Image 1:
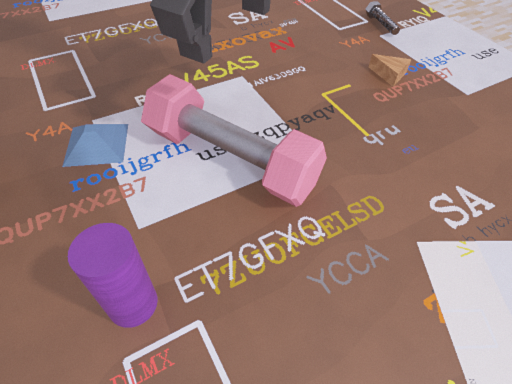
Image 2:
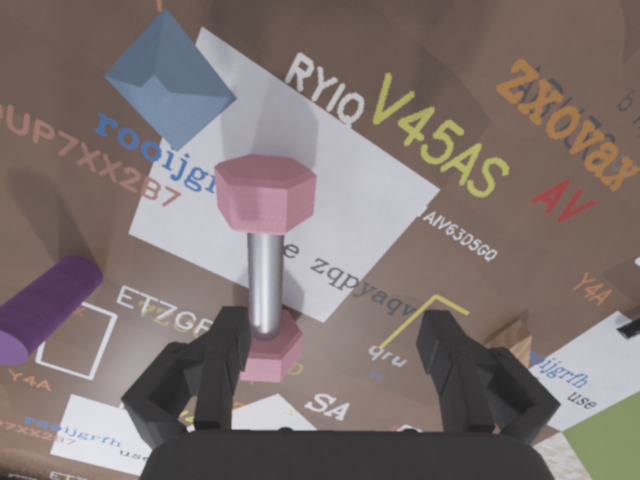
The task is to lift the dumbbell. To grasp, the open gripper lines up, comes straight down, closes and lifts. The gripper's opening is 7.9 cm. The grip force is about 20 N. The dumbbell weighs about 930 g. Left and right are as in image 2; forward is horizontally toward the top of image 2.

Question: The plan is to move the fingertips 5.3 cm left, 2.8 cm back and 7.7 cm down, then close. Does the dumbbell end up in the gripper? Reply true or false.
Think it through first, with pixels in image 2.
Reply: Open fingertips: [202, 272] and [310, 274]
Their height above the table: 1.8 cm
Way in: clear.
The fingers overlap it by 2.0 cm from their tips.
Width at the pads: 2.4 cm
Once gripped, the pads press on it head-on.
Weight: about 930 g
Center of mass: [265, 279], 0.2 cm horizontally from the middle of where it's gripped
The pads can hold that.
Answer: true

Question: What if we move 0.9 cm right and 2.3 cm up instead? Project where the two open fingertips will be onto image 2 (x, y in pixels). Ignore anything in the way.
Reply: [262, 367] and [459, 370]

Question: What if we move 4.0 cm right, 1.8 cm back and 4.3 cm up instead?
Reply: [340, 447] and [551, 450]

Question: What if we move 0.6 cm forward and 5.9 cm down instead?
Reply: [267, 245] and [394, 248]

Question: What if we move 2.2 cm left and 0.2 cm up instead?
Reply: [201, 327] and [373, 330]

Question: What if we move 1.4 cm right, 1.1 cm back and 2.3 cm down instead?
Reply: [285, 307] and [429, 310]

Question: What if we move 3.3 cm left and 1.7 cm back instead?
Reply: [185, 348] and [346, 351]

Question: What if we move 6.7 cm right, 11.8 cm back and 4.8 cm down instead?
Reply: [363, 385] and [461, 387]

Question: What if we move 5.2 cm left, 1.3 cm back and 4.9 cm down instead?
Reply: [184, 281] and [311, 284]
